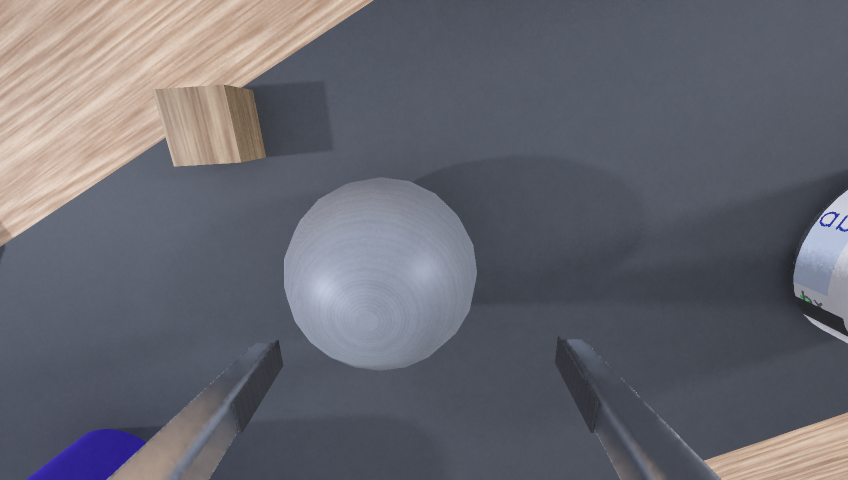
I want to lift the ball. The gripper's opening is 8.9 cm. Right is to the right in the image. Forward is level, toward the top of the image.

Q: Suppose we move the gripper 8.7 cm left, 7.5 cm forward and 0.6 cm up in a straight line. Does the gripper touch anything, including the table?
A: Yes
